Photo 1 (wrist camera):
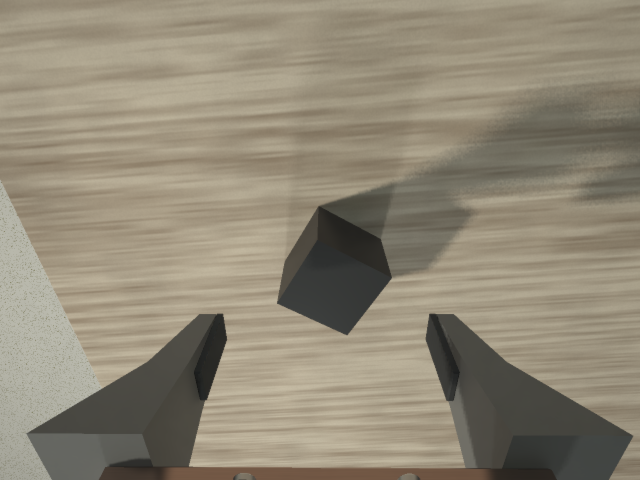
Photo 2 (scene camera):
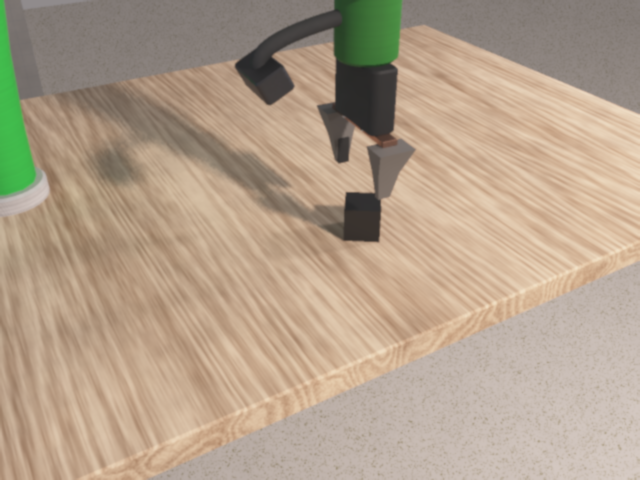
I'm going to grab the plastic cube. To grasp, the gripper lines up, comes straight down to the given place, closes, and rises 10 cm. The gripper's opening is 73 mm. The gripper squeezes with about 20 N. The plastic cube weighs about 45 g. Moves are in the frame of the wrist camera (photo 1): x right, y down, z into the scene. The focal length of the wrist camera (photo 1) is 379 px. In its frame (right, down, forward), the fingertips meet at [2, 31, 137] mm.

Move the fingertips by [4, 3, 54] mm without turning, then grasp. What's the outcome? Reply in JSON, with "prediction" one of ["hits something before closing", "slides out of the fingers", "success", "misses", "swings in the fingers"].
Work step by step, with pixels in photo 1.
Open fingertips: [260, 307] and [405, 307]
Their height above the table: 20 mm
Way in: clear.
The fingers overlap it by 17 mm from their tips.
They meet a corner or a slope.
That's too steep for friction to hold.
Answer: {"prediction": "slides out of the fingers"}

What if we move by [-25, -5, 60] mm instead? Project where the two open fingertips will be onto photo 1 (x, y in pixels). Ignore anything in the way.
[206, 290] and [346, 289]

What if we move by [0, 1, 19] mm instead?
[237, 317] and [413, 317]
